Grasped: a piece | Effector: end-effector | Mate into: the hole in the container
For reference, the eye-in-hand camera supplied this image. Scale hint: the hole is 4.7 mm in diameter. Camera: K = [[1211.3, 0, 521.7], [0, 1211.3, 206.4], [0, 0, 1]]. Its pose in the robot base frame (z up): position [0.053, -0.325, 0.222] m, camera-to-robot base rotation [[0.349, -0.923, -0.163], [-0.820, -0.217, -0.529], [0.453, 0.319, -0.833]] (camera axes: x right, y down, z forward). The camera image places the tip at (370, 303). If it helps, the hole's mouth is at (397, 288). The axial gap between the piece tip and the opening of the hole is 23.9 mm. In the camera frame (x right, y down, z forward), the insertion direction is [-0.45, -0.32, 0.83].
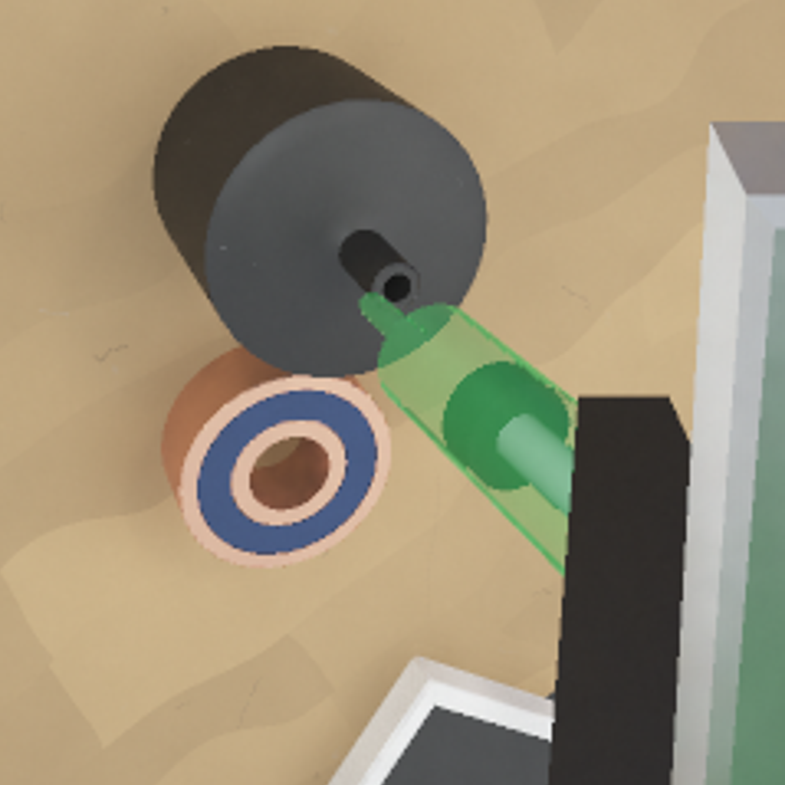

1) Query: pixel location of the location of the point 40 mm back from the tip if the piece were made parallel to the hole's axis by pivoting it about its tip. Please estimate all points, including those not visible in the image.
(506, 453)
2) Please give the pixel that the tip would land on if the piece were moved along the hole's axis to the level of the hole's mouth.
(314, 241)
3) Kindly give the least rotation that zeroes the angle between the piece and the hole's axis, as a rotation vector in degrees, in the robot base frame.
[-2, -2, 0]
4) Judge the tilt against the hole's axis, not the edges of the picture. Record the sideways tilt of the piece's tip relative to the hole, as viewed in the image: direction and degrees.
Left, 3°
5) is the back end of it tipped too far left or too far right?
right
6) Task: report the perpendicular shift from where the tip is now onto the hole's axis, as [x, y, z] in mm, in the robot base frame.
[-4.4, -15.6, 0.0]
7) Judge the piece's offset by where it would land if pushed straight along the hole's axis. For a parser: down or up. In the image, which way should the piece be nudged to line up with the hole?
down
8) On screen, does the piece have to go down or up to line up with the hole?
Down
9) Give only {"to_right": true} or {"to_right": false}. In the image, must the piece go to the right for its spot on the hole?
{"to_right": true}
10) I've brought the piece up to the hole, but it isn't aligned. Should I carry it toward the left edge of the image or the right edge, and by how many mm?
The right edge, 12.6 mm
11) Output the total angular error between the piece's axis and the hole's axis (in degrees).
3 degrees
